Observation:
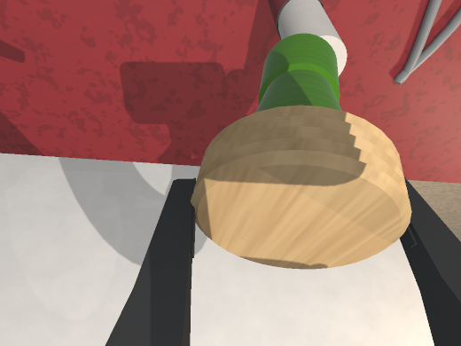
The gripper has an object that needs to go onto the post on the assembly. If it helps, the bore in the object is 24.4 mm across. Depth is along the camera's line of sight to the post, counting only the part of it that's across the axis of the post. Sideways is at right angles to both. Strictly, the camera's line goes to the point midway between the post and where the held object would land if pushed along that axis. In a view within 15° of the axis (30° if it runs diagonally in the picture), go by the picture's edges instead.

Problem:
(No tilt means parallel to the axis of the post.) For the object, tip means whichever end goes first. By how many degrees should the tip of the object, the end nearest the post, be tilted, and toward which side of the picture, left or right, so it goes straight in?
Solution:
11° to the left
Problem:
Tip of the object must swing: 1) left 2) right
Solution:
1
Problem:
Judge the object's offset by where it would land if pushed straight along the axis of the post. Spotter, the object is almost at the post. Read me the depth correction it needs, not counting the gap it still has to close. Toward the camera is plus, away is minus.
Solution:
-6 mm
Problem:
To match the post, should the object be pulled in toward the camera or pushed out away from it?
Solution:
Pushed out
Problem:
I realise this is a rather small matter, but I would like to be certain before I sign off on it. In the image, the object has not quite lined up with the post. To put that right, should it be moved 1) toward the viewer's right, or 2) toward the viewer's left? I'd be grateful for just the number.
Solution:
1
